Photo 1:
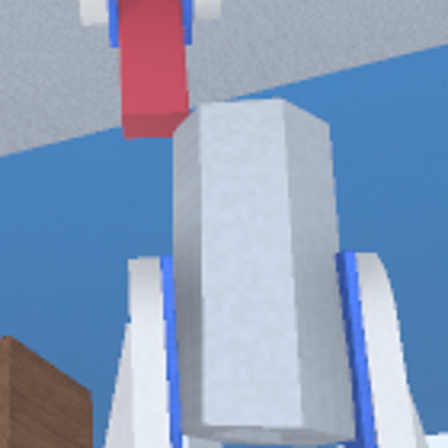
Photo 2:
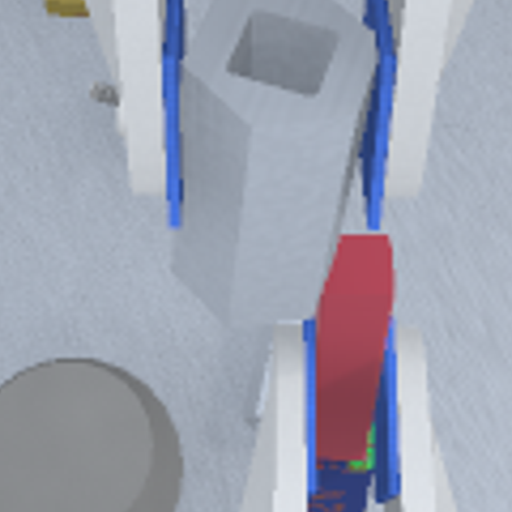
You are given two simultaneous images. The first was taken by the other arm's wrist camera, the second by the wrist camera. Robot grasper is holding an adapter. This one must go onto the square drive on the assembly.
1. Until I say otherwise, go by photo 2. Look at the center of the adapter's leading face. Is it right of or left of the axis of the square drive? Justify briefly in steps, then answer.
Leading end at (254, 262), square drive at (356, 264)
Gap along the axis ≈ 0.8 mm
Pushed straight on, it lands at (254, 265)
Its miss has a component of 101.6 px left
Scale that way ≈ 7.74 px/mm
Offset = 101.6 / 7.74 = 13.1 mm
Final answer: Left
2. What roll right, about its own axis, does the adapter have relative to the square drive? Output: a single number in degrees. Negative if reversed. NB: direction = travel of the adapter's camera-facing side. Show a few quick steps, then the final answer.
Across its leading end, its midline runs from (185, 240) to (324, 284)
Matched to the square drive, that would run from (181, 258) to (327, 265)
So it's rolled about 18° left
Final answer: -18
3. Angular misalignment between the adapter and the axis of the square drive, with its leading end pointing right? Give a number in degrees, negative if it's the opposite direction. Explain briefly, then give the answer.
Leading end at (254, 262)
30 mm back along its center line: (275, 114)
If it were straight, that would be at (257, 108)
The difference has a component of 17.9 px right
At about 9.0 px/mm, that's 17.9 / 9.0 = 2.0 mm
Its back end leans asin(2.0 / 30) = 4° that way, so its leading end points left
Final answer: -4
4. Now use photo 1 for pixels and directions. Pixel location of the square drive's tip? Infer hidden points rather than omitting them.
(155, 125)
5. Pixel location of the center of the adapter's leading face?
(249, 126)
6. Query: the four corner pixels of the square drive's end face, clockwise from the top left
(121, 114), (190, 112), (187, 136), (123, 138)
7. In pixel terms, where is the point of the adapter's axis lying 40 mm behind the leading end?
(261, 434)
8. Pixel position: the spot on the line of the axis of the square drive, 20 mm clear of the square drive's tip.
(163, 266)
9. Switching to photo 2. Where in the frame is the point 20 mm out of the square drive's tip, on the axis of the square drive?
(369, 167)
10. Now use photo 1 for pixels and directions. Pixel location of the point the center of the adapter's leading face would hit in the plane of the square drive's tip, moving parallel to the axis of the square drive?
(248, 121)
